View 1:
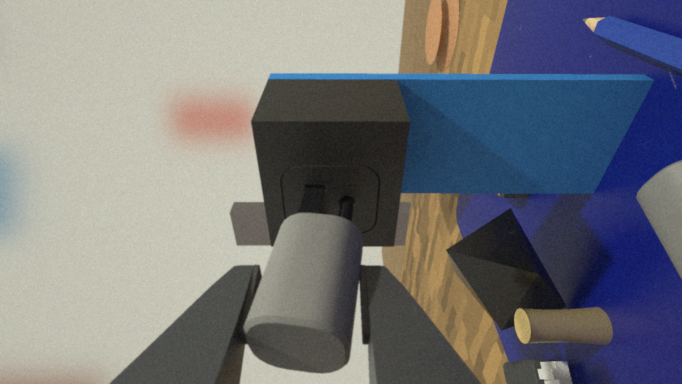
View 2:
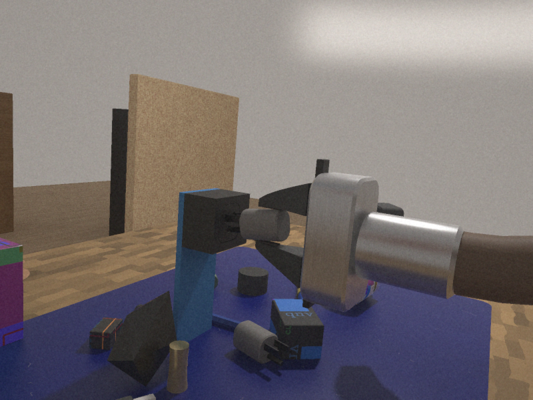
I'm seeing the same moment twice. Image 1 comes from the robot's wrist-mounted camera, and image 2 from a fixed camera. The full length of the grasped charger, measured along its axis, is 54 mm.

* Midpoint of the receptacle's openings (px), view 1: (330, 202)
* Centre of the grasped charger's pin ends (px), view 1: (330, 204)
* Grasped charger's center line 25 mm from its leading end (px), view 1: (317, 258)
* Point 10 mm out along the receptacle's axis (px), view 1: (330, 221)
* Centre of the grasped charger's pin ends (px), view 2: (230, 223)
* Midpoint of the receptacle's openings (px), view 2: (229, 222)
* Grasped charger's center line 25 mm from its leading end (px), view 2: (254, 224)
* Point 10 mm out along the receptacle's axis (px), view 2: (238, 224)
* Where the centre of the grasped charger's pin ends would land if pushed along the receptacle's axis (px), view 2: (229, 222)
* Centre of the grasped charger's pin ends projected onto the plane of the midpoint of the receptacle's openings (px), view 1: (330, 201)

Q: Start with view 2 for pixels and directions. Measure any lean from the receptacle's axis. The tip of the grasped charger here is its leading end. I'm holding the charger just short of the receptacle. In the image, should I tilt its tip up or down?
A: Up

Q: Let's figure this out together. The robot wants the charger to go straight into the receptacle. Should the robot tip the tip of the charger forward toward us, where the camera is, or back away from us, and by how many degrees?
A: Forward toward us, 3.5 degrees.

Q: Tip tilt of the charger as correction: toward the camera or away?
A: As correction, the tip should be tilted 3.5° toward the camera.

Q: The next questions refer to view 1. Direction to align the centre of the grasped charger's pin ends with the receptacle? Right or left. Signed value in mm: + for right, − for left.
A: 0

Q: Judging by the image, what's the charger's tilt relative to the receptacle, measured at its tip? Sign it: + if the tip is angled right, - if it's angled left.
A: 7.7°

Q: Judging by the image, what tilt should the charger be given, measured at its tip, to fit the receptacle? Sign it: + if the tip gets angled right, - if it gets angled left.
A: -7.7°
